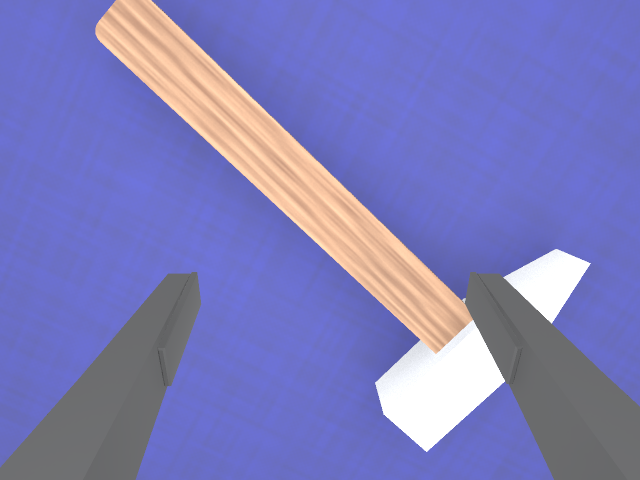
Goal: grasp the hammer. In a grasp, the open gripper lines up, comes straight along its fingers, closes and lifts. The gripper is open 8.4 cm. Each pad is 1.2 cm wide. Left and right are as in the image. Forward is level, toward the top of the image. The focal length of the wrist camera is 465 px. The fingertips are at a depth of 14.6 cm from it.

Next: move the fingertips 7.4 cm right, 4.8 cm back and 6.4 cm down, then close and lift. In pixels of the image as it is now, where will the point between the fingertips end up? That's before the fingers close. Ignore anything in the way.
[483, 344]

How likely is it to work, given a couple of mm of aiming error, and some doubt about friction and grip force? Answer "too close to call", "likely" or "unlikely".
too close to call

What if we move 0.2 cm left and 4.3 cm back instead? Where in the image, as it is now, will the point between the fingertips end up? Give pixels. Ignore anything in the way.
[327, 411]

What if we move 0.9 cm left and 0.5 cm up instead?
[306, 292]

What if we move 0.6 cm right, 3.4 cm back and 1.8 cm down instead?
[348, 361]

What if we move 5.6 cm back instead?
[333, 446]

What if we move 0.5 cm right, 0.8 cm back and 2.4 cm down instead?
[343, 288]

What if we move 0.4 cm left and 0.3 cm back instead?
[320, 295]

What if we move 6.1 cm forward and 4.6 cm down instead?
[329, 100]

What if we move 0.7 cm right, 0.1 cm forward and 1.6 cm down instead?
[352, 272]
